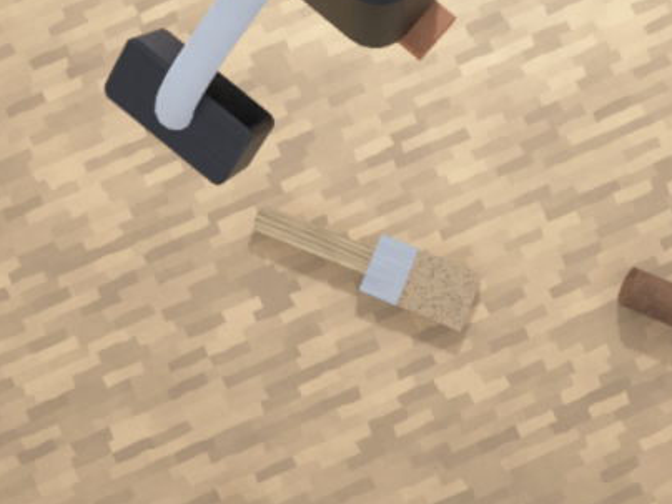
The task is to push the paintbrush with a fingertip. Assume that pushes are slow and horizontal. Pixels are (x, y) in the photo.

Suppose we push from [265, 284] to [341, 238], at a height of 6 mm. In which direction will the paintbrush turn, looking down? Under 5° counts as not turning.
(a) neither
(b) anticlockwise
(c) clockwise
c
